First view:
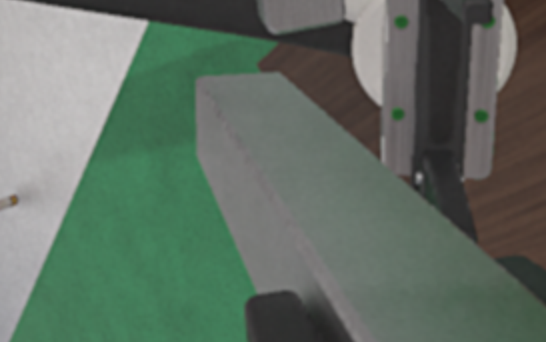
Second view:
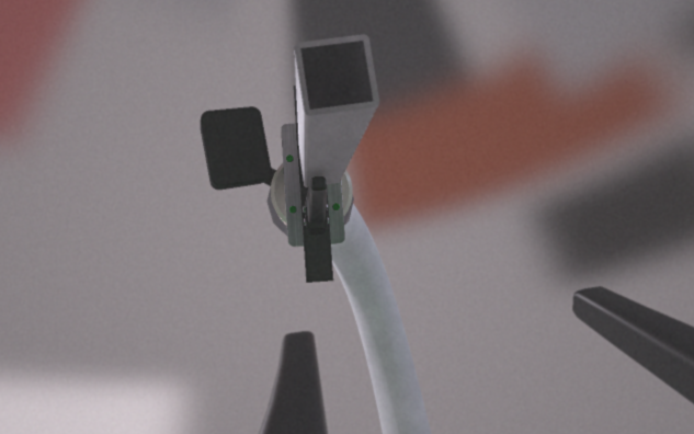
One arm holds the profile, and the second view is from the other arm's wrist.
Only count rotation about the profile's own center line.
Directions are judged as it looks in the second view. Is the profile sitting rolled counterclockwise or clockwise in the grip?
counterclockwise
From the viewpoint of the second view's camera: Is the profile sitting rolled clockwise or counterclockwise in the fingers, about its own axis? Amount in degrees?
5 deg counterclockwise
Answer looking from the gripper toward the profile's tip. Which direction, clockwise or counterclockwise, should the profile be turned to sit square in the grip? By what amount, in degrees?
5 deg counterclockwise
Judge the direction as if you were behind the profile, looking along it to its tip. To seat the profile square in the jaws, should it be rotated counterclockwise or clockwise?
counterclockwise
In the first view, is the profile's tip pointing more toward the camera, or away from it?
away
